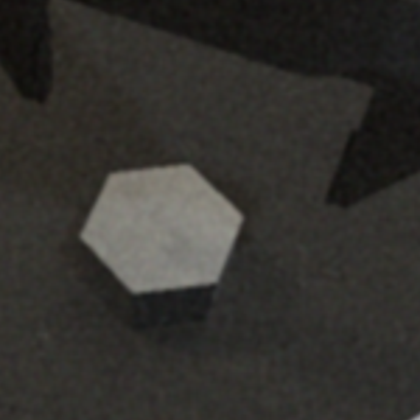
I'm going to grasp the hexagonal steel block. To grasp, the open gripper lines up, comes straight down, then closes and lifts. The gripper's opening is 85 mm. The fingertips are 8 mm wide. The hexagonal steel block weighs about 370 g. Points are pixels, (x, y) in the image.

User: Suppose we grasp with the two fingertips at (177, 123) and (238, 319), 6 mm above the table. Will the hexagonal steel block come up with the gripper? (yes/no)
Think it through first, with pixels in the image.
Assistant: Way in: clear.
The fingers overlap it by 19 mm from their tips.
They meet a corner or a slope.
That's too steep for friction to hold.
Answer: no
